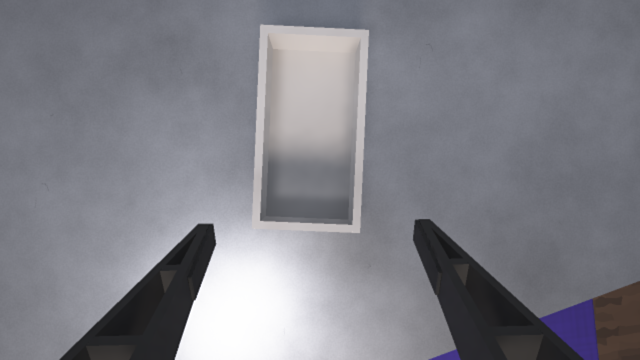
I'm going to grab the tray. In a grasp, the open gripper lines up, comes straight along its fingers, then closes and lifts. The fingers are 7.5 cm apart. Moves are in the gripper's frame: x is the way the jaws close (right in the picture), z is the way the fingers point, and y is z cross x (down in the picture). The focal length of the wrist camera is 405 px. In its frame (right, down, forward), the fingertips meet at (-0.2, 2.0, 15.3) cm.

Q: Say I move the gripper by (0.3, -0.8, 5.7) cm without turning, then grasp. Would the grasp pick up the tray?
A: No

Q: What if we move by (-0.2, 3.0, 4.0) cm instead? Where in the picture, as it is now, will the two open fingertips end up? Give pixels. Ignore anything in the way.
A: (235, 240) and (385, 236)

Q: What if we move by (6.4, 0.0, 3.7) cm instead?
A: (370, 186) and (531, 183)

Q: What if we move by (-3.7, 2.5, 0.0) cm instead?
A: (130, 289) and (317, 284)

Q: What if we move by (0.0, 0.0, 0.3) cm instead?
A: (216, 229) and (411, 225)
